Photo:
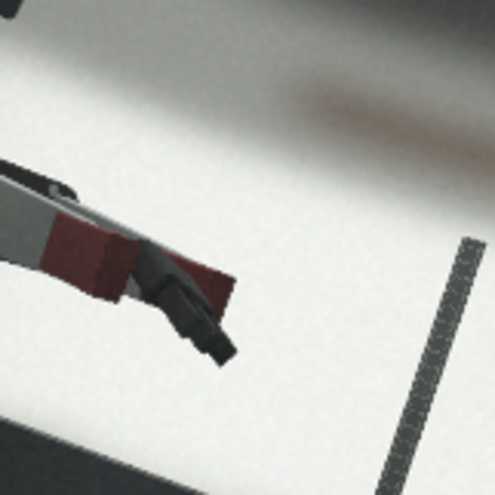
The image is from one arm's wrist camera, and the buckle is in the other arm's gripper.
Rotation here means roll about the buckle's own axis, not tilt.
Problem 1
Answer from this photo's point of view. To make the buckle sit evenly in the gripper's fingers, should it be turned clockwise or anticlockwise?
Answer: Anticlockwise
